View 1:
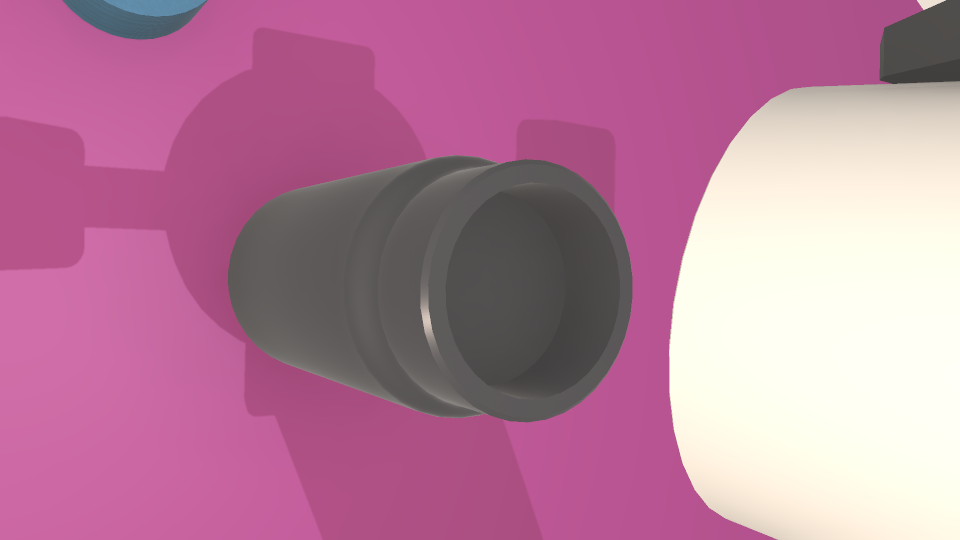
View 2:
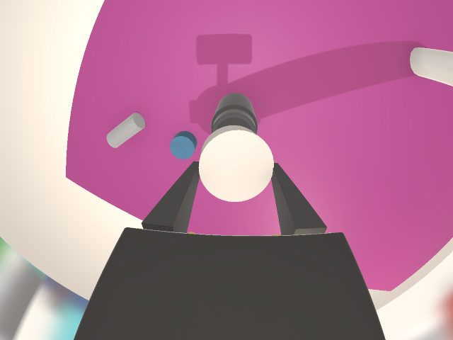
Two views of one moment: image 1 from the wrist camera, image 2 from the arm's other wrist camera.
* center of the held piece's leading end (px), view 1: (790, 308)
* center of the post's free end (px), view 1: (539, 290)
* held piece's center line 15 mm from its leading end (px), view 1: (926, 332)
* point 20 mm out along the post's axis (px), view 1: (616, 295)
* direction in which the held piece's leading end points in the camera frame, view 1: [-0.67, -0.13, 0.73]
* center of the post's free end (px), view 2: (233, 135)
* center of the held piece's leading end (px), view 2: (233, 157)
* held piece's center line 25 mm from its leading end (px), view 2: (236, 167)
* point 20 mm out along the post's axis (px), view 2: (233, 142)
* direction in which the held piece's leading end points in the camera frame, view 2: [-0.10, -0.32, 0.94]
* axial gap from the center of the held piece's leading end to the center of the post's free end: 50.6 mm
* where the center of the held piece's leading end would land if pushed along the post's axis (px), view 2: (234, 135)
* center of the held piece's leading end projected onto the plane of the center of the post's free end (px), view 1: (539, 292)
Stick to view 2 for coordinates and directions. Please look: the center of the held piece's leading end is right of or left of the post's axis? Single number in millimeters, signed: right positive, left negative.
0.3
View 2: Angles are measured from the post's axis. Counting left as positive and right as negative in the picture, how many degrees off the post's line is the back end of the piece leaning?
-6.5°
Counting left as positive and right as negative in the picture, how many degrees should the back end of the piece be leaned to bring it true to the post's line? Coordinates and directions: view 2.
6.5°
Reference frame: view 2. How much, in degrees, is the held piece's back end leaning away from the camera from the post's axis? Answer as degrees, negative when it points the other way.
-11.3
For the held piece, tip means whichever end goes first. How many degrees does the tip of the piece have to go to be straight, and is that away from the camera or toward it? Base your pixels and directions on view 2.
11.3°, toward the camera
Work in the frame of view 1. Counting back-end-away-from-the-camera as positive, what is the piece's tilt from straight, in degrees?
11.4 degrees
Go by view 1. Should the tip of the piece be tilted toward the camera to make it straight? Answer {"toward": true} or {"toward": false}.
{"toward": false}
